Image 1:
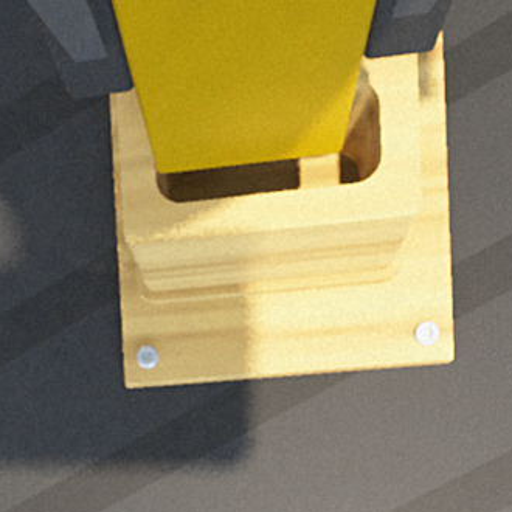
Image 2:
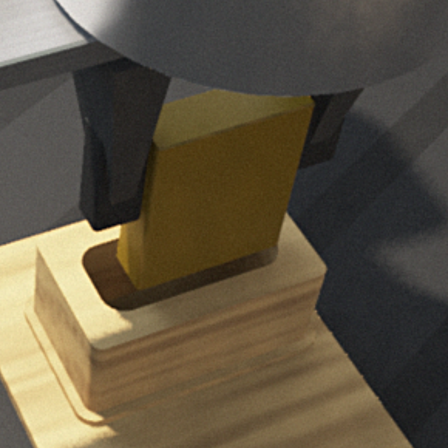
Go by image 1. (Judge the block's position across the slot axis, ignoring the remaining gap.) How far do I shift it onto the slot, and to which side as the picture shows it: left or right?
3 mm to the right
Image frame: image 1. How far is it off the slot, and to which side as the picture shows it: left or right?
3 mm to the left
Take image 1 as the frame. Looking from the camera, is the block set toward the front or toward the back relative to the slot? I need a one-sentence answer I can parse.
It is set toward the back.
